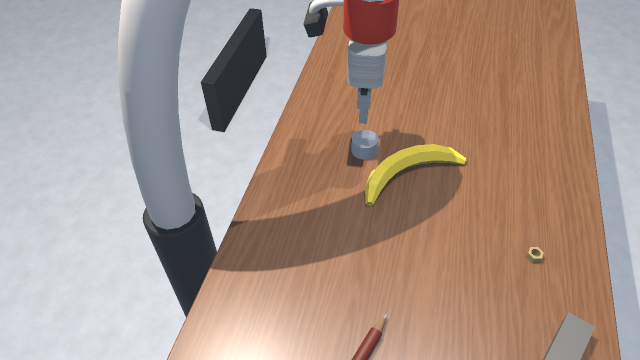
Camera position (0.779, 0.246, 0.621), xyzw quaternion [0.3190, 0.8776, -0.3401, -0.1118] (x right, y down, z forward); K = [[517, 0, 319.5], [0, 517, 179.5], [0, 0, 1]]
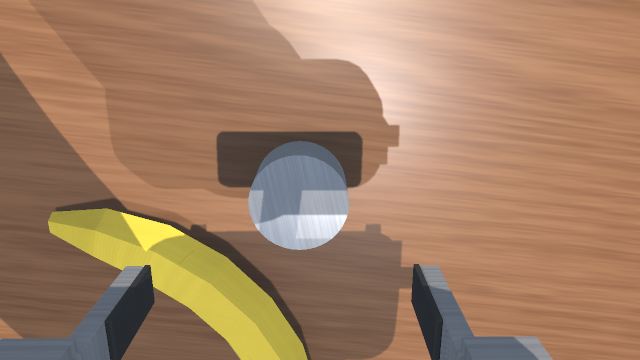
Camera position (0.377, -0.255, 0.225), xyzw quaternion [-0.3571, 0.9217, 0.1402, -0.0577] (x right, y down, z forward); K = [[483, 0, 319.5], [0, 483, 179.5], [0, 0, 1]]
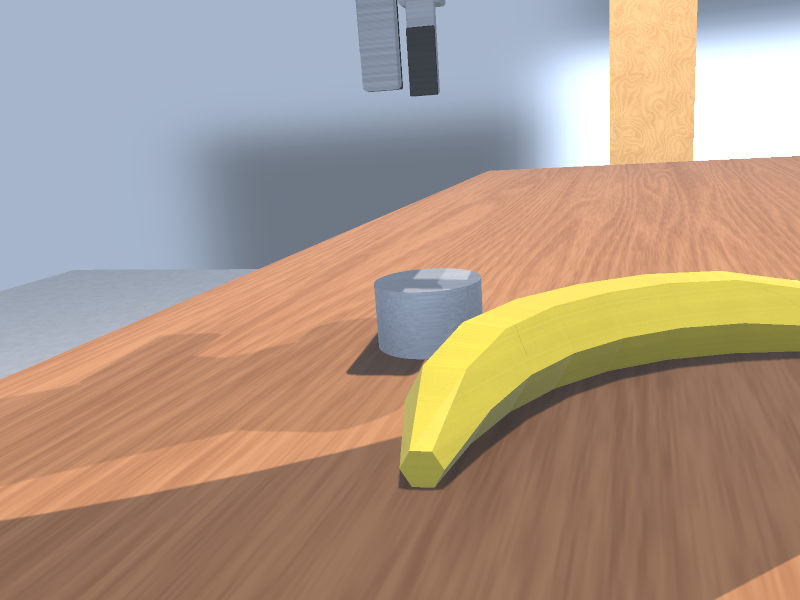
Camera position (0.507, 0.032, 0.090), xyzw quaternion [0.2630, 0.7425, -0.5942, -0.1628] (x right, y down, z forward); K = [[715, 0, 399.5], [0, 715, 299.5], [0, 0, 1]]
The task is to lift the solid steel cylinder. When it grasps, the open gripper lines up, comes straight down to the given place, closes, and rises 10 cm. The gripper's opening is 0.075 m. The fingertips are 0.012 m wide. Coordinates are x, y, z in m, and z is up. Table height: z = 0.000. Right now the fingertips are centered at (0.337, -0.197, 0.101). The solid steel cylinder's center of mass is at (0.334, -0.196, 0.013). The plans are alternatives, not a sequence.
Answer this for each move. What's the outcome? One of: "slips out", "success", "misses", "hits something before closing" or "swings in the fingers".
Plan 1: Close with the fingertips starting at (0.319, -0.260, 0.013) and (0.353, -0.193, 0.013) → hits something before closing
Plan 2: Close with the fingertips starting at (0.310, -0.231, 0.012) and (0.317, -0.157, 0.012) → slips out
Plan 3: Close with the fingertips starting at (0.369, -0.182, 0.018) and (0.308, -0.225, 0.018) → success
